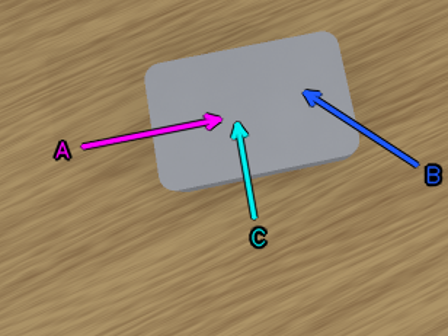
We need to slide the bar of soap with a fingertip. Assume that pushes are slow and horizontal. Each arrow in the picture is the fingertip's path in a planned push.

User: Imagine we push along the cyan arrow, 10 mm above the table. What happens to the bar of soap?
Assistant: It slides, and turns clockwise by about 15° (seen from above).
